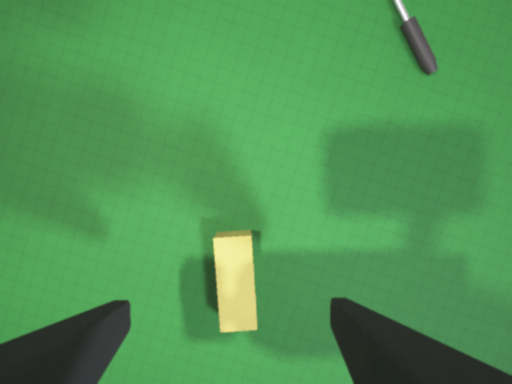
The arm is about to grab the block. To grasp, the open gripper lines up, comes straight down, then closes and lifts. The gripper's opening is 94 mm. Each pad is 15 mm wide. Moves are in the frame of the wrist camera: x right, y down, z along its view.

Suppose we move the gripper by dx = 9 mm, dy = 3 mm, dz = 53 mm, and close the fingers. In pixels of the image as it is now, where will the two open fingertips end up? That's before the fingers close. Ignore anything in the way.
(180, 284) and (323, 283)

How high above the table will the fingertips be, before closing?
5 mm

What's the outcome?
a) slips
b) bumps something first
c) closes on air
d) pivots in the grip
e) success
e

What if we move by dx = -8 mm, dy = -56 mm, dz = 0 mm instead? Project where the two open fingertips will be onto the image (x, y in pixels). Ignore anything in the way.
(114, 196) and (314, 195)

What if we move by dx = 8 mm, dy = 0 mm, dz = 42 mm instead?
(173, 285) and (326, 284)
